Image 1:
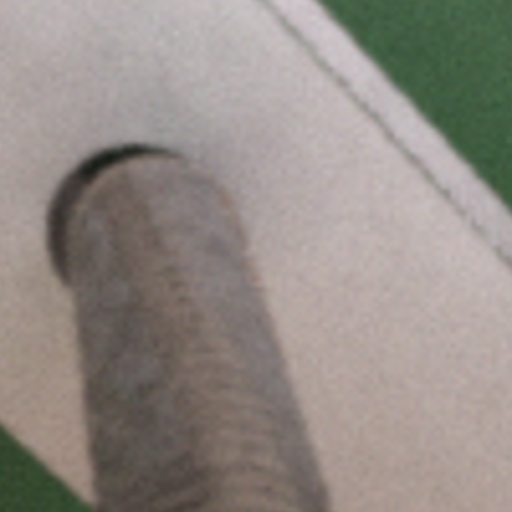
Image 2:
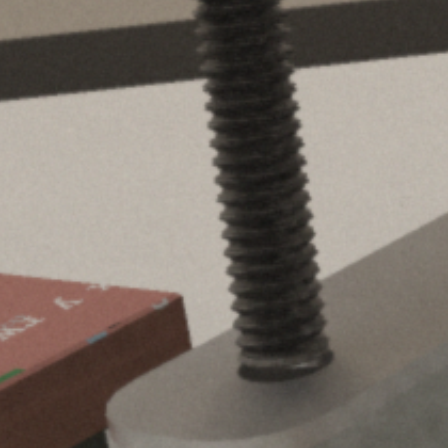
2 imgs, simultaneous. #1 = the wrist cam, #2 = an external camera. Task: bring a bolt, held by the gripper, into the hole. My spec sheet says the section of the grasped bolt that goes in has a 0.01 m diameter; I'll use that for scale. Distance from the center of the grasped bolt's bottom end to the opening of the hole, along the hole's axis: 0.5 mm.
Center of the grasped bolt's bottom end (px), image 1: (154,236)
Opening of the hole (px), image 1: (137,234)
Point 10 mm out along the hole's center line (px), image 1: (134,291)
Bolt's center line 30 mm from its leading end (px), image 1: (203,473)
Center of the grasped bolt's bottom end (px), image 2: (284,355)
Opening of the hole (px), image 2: (285,363)
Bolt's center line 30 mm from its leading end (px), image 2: (248,78)
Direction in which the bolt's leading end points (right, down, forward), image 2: [0.08, 0.98, 0.21]
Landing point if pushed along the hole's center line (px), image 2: (284,360)
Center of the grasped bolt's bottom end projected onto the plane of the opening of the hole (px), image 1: (155,233)
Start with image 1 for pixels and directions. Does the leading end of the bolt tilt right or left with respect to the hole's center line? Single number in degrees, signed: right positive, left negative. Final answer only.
-5
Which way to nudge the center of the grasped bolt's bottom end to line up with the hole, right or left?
Left
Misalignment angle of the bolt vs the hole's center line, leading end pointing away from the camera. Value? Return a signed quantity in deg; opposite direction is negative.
-2
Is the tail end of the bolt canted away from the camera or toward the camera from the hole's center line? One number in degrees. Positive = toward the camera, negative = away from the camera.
-2
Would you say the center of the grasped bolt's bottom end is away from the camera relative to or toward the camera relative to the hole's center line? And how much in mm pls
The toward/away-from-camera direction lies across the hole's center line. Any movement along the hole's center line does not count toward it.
Toward, 0.1 mm
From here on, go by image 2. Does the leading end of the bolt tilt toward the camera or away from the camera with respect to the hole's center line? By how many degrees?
Toward, 4 deg
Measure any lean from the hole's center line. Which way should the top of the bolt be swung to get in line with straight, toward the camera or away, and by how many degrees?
Toward the camera, 4°
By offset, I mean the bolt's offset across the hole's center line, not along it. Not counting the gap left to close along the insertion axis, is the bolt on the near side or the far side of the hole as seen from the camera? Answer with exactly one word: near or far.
far
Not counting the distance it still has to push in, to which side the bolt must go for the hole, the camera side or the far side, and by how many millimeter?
To the camera side, 1.0 mm.
